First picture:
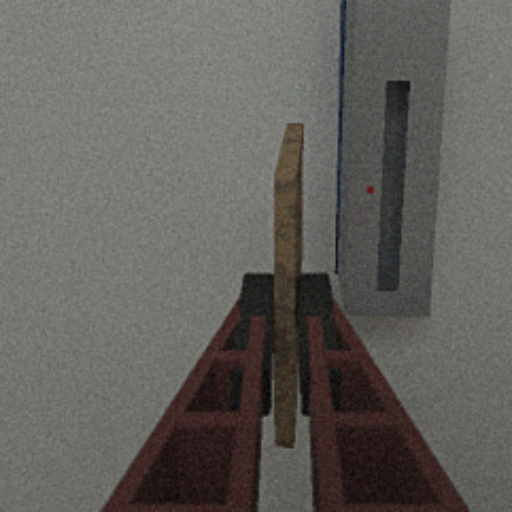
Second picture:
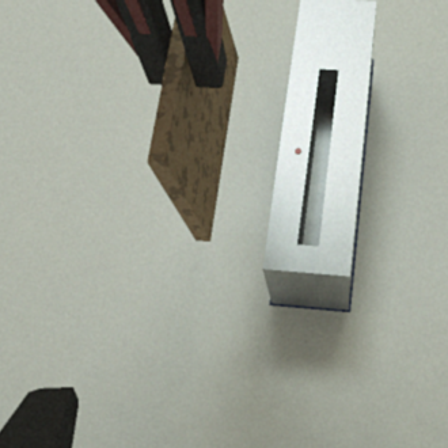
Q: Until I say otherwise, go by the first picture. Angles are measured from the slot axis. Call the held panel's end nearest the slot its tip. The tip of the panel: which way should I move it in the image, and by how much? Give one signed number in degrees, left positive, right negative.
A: 4°

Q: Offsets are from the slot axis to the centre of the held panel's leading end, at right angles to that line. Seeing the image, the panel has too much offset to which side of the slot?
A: The left
